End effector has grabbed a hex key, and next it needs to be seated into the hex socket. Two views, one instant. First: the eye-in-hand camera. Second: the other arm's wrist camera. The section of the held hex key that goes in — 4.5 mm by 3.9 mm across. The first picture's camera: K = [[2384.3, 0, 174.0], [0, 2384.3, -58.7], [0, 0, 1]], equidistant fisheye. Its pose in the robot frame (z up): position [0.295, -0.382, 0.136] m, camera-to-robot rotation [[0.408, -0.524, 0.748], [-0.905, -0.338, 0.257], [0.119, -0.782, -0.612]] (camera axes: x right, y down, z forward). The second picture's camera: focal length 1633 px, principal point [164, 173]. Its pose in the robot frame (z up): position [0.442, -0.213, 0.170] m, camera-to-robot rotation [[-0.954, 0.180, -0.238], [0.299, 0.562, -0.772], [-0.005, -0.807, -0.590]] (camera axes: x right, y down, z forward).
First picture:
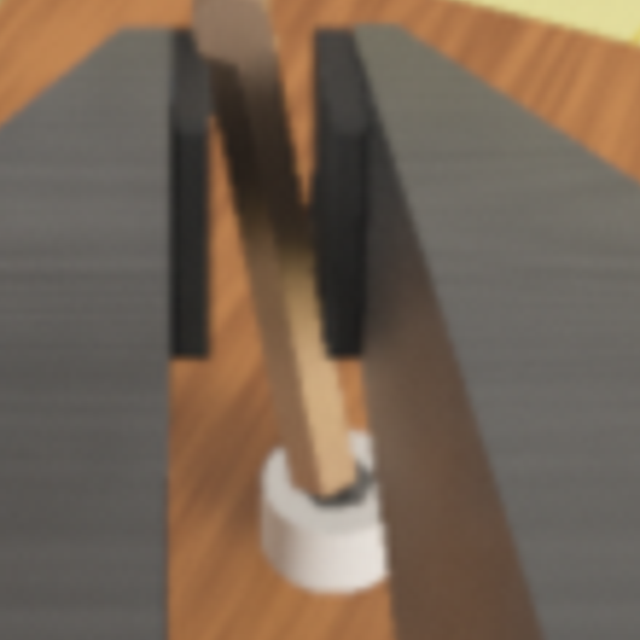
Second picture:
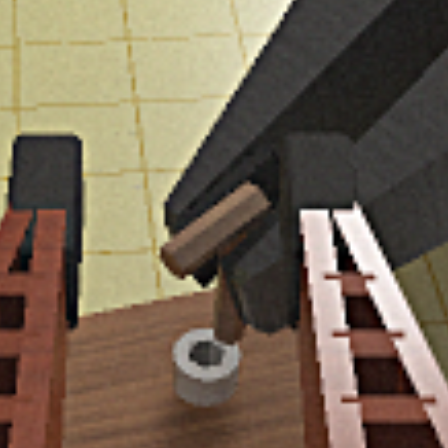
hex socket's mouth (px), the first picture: [335, 480]
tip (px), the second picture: [228, 332]
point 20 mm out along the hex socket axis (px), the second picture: [215, 249]
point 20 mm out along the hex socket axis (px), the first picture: [351, 241]
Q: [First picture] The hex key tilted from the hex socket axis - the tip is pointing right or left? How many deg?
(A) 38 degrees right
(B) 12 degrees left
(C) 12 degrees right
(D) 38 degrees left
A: C
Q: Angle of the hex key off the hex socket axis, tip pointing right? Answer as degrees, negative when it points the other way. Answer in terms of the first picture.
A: 12
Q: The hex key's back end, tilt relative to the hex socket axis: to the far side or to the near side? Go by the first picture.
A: far side
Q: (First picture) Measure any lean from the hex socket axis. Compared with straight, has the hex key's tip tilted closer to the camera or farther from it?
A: Closer to the camera.
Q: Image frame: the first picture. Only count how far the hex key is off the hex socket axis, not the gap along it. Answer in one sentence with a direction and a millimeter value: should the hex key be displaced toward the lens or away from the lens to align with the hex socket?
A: It should be displaced 2.7 mm away from the lens.
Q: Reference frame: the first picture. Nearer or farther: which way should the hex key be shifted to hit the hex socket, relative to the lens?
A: Farther
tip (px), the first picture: [323, 476]
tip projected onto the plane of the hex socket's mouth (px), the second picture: [226, 348]
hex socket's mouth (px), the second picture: [206, 353]
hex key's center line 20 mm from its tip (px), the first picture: [268, 195]
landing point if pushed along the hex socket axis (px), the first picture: [321, 513]
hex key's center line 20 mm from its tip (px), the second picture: [237, 258]
